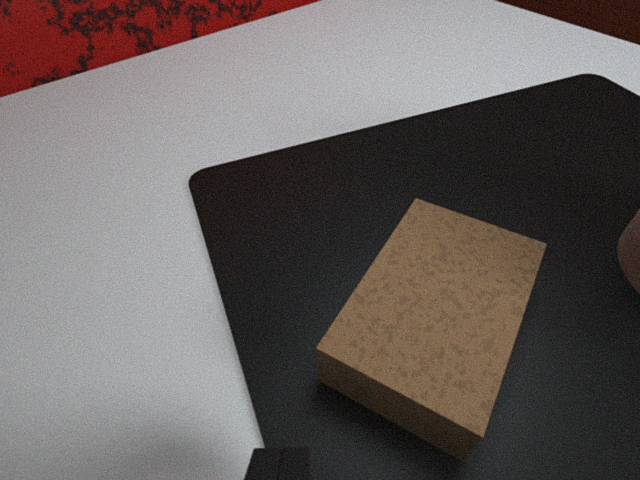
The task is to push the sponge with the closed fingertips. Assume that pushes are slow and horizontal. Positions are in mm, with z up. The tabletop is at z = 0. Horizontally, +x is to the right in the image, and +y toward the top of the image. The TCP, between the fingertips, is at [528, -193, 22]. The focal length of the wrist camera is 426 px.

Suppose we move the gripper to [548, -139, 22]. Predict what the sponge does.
It slides, and turns clockwise by about 10° (seen from above).
